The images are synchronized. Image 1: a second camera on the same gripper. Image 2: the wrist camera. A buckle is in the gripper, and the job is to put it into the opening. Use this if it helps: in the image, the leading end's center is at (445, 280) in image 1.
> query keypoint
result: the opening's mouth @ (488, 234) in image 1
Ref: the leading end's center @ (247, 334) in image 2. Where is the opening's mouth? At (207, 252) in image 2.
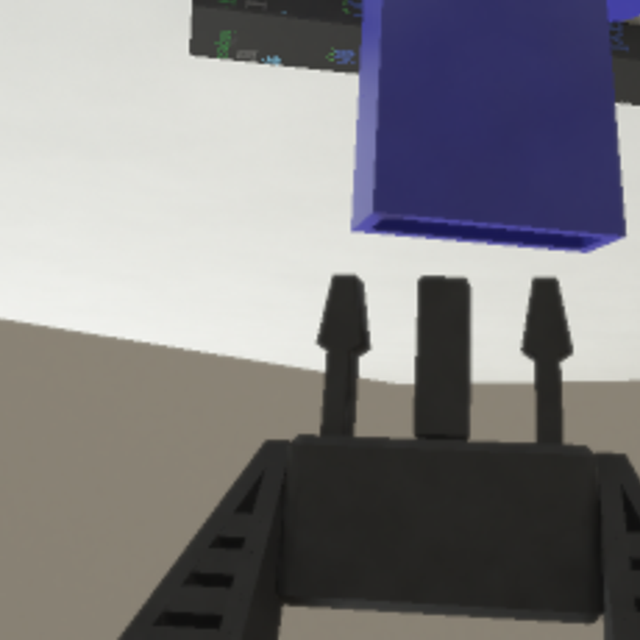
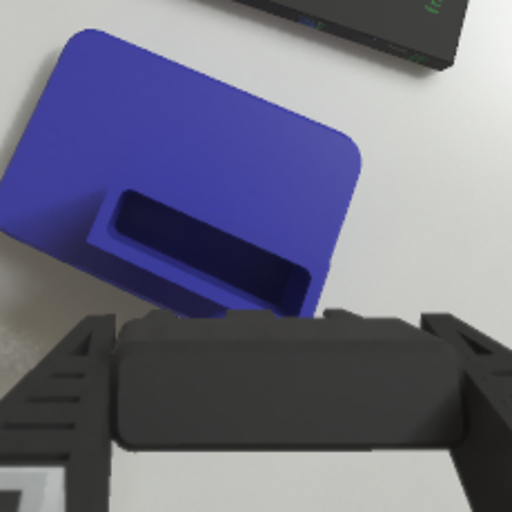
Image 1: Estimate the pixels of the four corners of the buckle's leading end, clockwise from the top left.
(331, 273), (558, 277), (557, 287), (341, 283)
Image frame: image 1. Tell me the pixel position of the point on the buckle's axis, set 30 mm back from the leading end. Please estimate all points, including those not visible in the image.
(439, 569)
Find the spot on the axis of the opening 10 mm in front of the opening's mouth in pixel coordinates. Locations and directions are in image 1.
(489, 311)
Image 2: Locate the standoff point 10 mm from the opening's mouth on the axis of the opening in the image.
(211, 257)
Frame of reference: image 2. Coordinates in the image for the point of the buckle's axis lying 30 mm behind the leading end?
(283, 387)
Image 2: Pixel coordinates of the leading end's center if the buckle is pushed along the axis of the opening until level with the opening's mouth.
(242, 325)
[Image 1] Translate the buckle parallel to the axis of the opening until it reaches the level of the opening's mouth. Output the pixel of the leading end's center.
(446, 216)
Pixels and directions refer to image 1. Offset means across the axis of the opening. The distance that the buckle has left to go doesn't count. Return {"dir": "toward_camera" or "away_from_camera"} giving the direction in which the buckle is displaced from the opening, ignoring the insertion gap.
{"dir": "toward_camera"}
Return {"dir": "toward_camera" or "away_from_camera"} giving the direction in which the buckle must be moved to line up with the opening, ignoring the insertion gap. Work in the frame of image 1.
{"dir": "away_from_camera"}
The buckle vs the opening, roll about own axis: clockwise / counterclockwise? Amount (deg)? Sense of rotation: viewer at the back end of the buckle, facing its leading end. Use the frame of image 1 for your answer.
Counterclockwise, 24°
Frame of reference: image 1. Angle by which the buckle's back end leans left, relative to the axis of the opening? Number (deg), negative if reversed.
1
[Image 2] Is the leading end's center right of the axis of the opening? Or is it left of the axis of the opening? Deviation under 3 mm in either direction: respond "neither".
Right
